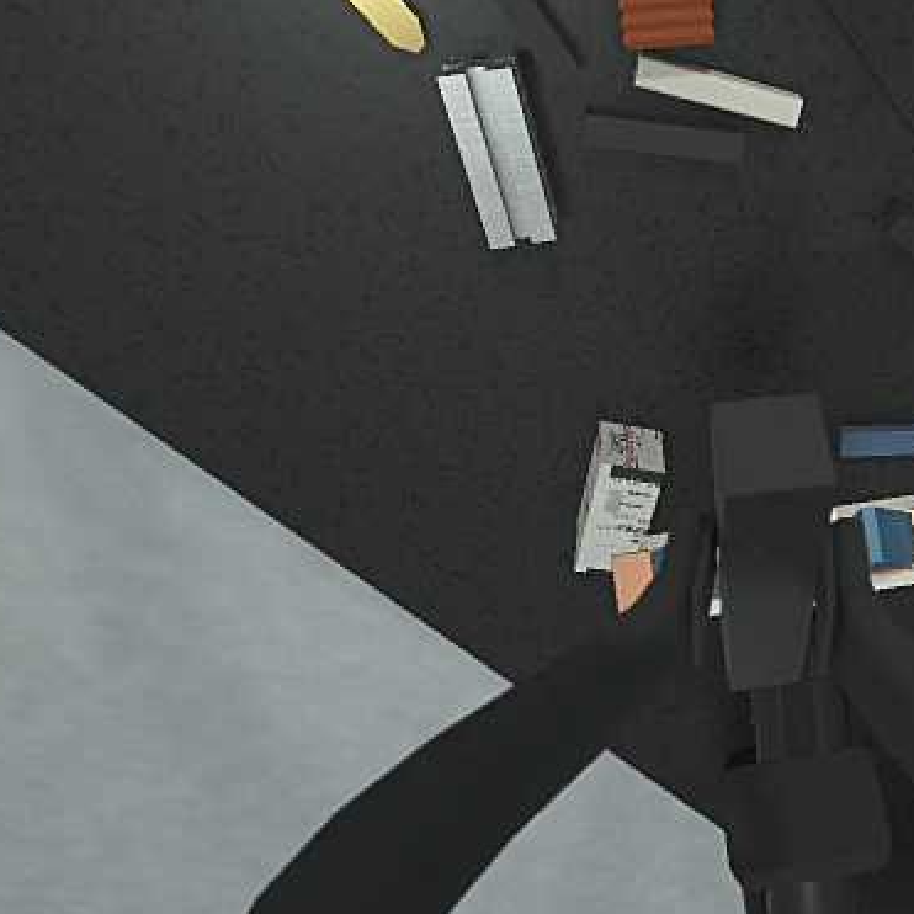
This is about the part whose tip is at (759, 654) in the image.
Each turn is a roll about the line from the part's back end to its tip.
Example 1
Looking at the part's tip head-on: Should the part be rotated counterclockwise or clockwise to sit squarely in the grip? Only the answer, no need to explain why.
counterclockwise
